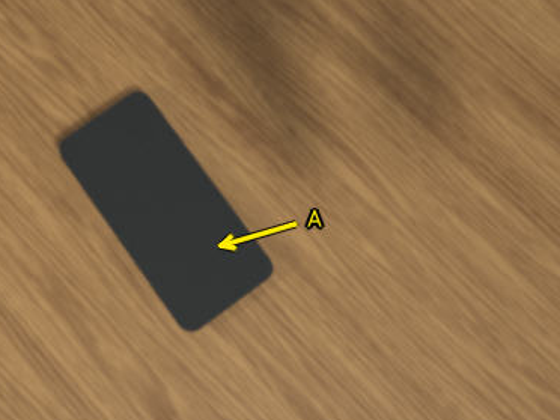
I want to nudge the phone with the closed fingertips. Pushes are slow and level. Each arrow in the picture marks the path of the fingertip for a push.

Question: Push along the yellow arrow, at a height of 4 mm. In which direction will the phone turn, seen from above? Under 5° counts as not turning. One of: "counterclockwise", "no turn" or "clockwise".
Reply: clockwise
